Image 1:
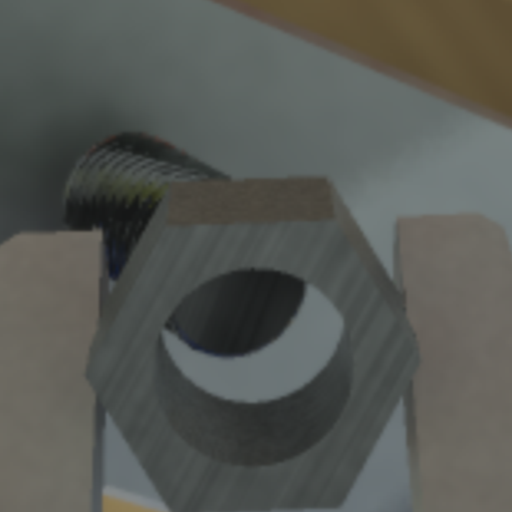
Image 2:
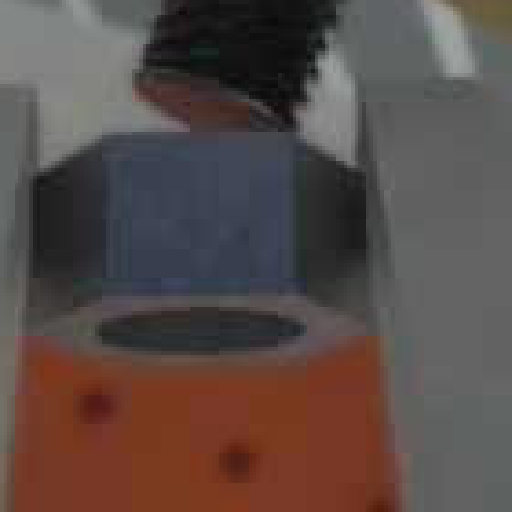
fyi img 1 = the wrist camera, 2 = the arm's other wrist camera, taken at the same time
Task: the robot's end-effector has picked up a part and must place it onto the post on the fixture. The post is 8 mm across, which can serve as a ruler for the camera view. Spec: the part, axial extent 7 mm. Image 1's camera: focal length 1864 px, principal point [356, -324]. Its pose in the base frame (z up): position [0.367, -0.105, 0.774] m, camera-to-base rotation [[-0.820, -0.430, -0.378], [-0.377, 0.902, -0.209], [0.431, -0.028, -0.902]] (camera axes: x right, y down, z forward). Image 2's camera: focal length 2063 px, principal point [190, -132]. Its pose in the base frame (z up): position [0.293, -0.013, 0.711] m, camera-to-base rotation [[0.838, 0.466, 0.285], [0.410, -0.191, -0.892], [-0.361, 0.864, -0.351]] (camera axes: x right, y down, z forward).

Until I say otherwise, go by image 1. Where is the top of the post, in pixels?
[239, 279]

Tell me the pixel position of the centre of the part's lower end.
[252, 310]

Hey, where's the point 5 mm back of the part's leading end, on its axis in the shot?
[253, 351]

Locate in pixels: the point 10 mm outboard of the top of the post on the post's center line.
[324, 339]

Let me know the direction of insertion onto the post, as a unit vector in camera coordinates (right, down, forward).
[-0.43, 0.03, 0.90]

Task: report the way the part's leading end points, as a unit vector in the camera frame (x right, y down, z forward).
[-0.07, -0.03, 1.00]

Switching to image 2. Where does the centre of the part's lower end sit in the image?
[197, 173]

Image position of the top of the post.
[210, 115]

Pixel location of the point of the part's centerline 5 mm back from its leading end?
[199, 289]

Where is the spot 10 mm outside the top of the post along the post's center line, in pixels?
[125, 331]

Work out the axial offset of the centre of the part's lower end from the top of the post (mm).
2.8 mm

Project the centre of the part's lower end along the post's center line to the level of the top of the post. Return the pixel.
[220, 115]

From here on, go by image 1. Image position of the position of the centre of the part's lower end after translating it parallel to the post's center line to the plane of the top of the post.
[231, 294]

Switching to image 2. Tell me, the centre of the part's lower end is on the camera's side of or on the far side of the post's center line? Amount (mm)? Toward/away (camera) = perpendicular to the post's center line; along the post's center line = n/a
Camera's side, 0.7 mm

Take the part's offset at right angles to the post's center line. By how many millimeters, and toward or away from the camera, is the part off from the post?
0.7 mm toward the camera.

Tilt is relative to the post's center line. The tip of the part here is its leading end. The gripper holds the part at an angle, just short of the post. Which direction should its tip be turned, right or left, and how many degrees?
Right, 21 degrees

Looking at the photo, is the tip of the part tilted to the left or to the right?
To the left.

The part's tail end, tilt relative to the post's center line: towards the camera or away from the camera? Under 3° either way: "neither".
Towards

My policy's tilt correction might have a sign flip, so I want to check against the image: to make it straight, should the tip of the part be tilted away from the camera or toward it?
The tip should be tilted toward the camera.

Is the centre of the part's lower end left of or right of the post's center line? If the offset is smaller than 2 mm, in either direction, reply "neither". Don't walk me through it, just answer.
neither

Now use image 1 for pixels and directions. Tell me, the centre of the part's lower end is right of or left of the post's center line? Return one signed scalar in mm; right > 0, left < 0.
-0.5

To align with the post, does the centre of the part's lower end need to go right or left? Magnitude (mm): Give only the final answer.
Right, 0.5 mm

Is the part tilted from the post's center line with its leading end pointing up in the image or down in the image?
Up

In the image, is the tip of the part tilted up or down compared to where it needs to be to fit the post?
up
